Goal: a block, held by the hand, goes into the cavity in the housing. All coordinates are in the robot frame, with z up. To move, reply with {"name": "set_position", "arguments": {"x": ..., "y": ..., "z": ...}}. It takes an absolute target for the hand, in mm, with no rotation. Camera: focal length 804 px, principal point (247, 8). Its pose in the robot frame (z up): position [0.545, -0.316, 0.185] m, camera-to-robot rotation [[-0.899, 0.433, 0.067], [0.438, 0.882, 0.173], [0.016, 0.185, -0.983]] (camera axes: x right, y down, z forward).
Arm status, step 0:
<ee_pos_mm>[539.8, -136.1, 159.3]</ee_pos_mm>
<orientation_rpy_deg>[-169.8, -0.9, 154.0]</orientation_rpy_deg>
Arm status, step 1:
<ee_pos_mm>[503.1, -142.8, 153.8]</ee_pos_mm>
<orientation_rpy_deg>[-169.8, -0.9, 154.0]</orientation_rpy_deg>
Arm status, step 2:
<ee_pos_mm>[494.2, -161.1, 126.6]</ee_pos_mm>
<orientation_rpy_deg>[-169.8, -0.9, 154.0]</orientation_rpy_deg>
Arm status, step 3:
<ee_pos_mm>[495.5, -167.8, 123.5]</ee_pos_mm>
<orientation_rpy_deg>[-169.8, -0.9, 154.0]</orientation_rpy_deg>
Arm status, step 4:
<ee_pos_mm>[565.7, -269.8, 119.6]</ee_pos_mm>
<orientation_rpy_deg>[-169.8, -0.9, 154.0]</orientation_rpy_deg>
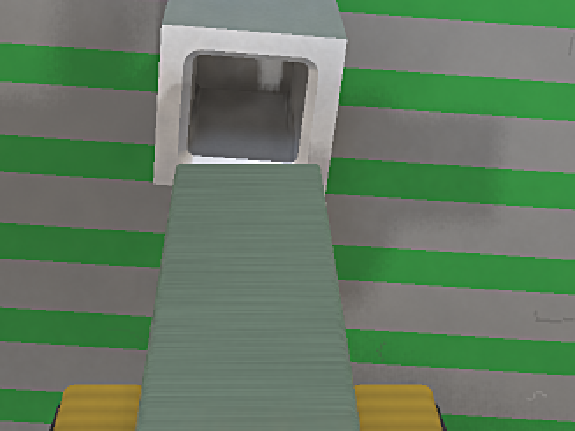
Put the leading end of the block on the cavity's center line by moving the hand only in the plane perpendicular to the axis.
{"name": "set_position", "arguments": {"x": 566.8, "y": -268.0, "z": 119.2}}
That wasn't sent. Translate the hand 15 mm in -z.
{"name": "set_position", "arguments": {"x": 565.7, "y": -269.8, "z": 104.6}}
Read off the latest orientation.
[-169.8, -0.9, 154.0]
